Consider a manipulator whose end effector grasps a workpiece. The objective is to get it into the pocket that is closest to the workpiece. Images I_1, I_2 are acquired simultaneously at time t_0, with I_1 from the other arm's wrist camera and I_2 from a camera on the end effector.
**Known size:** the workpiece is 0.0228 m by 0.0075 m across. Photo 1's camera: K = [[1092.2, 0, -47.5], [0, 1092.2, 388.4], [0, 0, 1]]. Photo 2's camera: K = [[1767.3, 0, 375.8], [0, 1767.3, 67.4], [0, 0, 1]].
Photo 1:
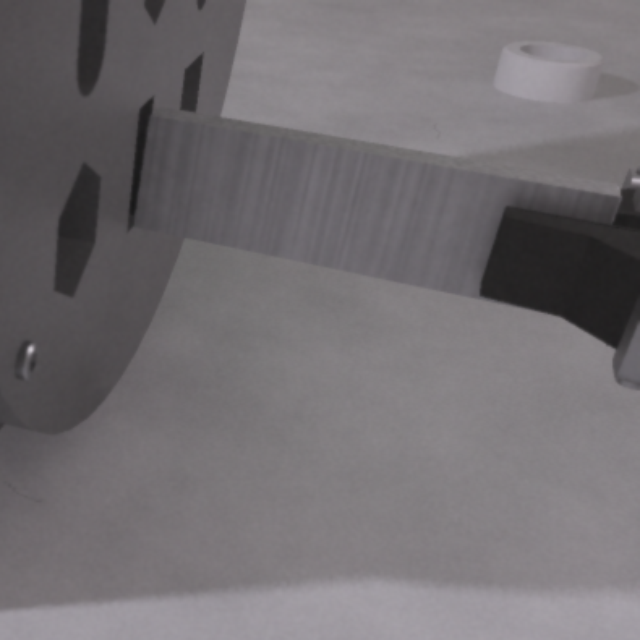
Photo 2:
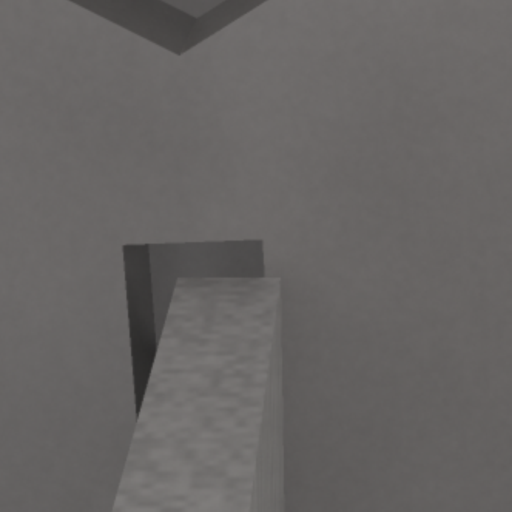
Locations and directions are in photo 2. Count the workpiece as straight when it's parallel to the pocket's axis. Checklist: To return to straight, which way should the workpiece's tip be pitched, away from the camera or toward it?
The tip should be pitched 2° away from the camera.
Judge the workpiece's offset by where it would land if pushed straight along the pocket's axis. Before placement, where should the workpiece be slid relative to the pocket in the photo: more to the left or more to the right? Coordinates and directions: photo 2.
It should be slid more to the left.
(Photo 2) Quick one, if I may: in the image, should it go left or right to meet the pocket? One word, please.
left
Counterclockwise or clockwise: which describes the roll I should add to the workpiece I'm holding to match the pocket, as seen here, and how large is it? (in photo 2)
Counterclockwise, 2°.
